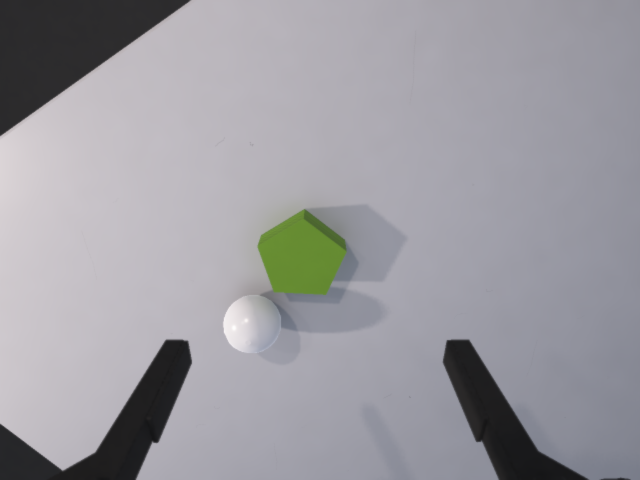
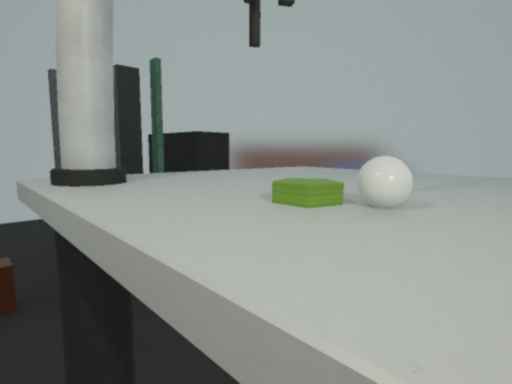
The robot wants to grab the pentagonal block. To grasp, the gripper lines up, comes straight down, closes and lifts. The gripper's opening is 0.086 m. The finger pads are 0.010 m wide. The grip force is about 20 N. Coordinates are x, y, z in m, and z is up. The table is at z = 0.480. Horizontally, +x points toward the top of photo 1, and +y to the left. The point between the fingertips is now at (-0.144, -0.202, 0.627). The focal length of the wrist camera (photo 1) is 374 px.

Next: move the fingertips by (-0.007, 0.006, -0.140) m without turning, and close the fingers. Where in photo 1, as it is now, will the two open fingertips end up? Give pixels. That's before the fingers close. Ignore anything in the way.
(246, 217) and (371, 217)

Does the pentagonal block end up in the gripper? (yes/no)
no
